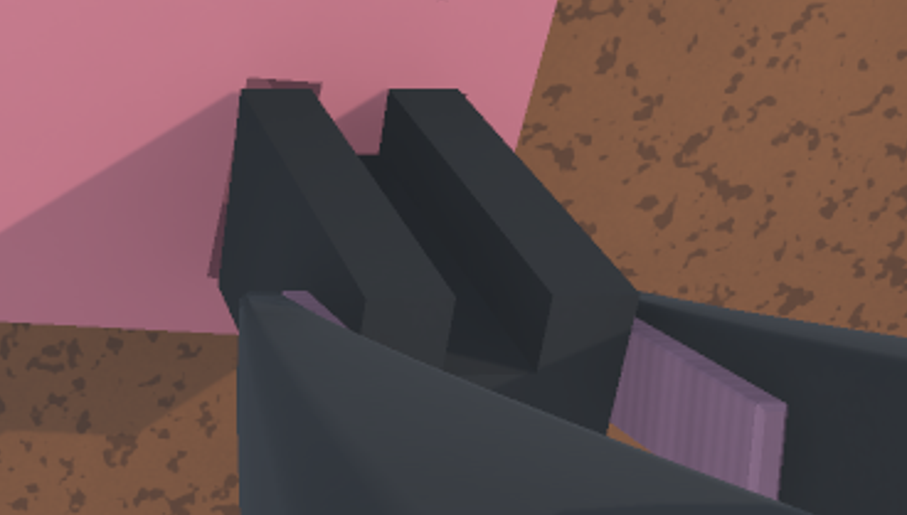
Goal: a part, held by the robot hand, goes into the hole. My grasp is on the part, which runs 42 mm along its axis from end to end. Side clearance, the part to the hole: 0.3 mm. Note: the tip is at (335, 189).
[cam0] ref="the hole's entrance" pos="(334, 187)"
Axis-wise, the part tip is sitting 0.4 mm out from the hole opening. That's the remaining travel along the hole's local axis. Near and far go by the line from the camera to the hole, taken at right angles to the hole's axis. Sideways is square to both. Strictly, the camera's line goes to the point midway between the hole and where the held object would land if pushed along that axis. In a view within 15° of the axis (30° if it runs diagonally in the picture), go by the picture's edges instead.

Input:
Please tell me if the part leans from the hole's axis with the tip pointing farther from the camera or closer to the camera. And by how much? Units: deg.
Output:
0°

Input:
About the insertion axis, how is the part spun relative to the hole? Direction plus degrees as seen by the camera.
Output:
CCW 4°

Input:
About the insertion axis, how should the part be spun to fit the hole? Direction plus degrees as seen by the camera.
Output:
CW 4°

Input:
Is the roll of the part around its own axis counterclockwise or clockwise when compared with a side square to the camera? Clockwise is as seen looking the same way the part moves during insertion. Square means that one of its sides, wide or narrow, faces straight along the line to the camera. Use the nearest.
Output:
Clockwise

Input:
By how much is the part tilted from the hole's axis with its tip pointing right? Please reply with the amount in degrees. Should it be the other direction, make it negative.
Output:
-1

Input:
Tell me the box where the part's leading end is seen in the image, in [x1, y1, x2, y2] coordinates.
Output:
[218, 88, 457, 285]

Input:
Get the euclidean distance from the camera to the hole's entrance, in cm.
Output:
18.0 cm

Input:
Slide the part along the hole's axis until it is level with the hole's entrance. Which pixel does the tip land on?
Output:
(334, 187)
